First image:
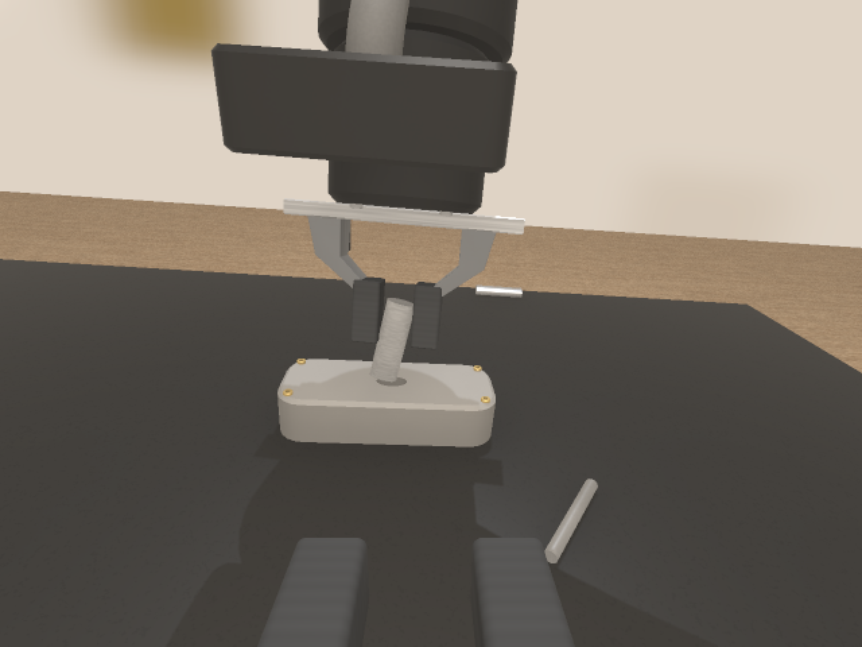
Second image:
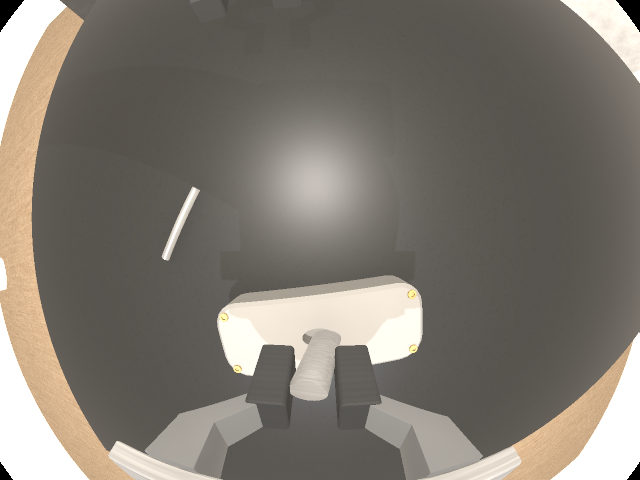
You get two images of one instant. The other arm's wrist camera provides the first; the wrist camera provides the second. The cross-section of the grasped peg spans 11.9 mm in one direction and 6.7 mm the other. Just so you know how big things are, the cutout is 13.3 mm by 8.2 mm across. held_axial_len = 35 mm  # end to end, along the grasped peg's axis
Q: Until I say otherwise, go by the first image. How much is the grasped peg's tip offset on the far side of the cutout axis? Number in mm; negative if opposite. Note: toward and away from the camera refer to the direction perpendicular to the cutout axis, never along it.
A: 0
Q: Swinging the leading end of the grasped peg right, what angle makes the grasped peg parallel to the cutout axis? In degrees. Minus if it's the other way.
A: 11
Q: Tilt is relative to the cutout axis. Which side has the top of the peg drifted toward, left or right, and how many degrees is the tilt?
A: Right, 11°
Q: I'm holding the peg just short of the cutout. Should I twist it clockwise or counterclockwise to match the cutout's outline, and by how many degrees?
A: Counterclockwise, 8 degrees.
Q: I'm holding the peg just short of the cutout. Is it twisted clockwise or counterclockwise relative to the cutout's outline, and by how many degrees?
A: Clockwise, 8 degrees.
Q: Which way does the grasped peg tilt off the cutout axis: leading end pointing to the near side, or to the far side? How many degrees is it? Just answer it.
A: 1 deg to the near side
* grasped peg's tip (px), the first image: [383, 376]
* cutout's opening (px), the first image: [391, 381]
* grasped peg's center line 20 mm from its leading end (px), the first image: [393, 335]
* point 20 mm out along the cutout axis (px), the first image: [393, 340]
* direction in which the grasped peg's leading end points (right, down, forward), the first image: [-0.25, 0.89, 0.37]
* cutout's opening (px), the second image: [317, 337]
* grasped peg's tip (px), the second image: [326, 337]
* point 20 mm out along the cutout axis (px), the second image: [317, 360]
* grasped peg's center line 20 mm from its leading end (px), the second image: [317, 363]
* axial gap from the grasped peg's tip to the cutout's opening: 2 mm
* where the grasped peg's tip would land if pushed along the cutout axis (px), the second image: [326, 334]
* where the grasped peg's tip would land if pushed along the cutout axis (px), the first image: [382, 381]
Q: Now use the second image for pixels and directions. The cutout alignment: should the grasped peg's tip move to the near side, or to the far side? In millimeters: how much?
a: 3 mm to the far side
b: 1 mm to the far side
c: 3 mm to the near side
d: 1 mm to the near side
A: b
